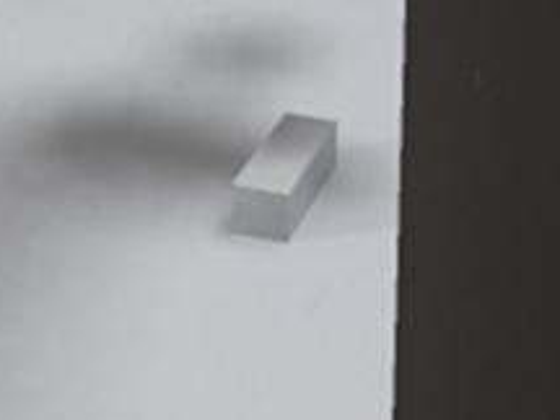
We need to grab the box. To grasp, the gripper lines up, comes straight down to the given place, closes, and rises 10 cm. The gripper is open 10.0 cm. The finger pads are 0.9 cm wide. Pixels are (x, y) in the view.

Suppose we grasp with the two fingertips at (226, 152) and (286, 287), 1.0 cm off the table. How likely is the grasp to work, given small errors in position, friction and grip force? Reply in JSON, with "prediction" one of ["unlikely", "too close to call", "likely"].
{"prediction": "unlikely"}
